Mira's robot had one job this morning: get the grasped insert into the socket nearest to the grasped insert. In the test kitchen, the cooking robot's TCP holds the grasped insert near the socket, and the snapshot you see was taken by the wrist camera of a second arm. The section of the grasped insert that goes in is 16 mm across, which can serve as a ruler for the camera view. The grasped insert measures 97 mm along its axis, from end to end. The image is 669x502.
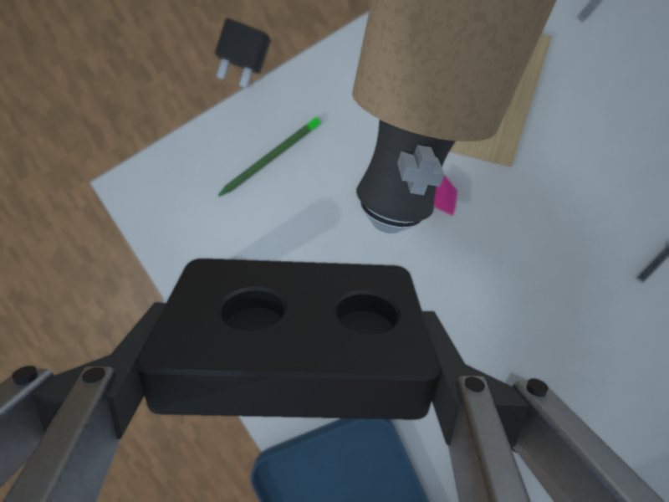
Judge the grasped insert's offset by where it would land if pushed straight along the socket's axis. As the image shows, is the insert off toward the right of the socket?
Yes
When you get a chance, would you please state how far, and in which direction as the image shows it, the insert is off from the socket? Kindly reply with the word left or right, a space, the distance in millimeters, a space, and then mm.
right 2.1 mm
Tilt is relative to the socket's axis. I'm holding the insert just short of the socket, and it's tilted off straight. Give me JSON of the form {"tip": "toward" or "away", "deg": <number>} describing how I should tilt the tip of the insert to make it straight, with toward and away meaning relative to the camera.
{"tip": "toward", "deg": 6.3}
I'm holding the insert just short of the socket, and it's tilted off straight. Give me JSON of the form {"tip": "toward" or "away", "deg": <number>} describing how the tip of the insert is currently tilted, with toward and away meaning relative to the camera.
{"tip": "away", "deg": 6.3}
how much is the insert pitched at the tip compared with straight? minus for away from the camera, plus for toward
-6.3°
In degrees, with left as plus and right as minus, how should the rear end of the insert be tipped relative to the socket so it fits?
+8.3°
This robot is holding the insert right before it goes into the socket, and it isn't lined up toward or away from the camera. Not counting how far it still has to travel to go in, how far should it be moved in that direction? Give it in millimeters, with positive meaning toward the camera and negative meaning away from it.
-0.8 mm
